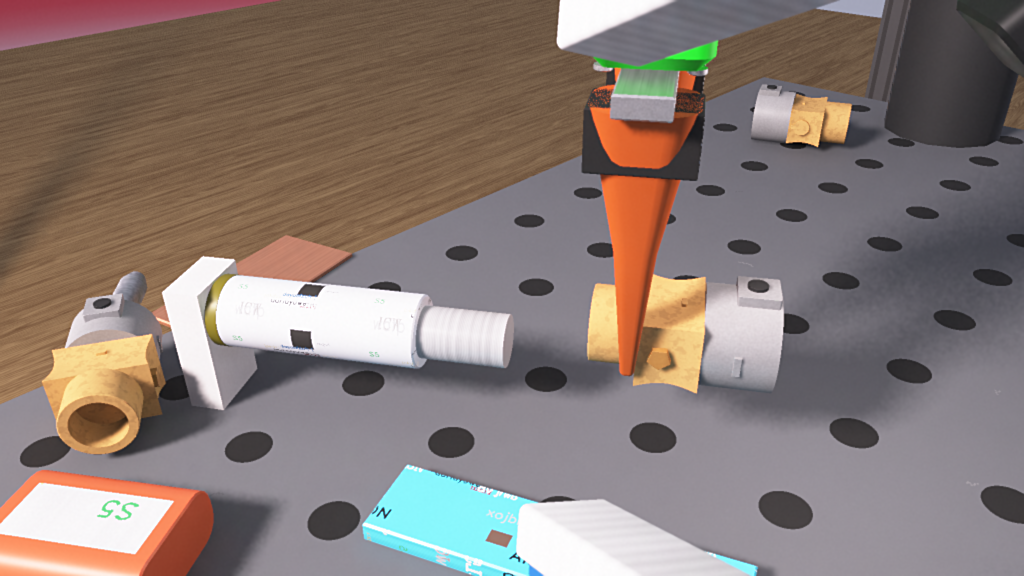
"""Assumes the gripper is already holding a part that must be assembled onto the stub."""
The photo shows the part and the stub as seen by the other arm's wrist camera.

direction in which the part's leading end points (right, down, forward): [-0.98, -0.10, 0.19]
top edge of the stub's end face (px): [511, 314]
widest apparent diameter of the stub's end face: 54 px
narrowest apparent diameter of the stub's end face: 10 px
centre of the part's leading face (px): [592, 321]
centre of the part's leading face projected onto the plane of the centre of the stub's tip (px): [507, 312]
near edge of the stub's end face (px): [503, 341]
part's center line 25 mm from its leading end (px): [670, 330]
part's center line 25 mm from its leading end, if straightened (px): [670, 330]
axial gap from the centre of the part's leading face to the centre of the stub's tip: 28.4 mm
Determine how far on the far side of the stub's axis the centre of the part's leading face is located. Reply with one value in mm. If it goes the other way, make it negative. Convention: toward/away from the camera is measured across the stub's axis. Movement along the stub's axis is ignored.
-6.4
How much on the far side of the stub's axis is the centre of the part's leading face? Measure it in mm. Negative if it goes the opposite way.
-6.4
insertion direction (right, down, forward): [-0.98, -0.10, 0.19]
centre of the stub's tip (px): [508, 341]
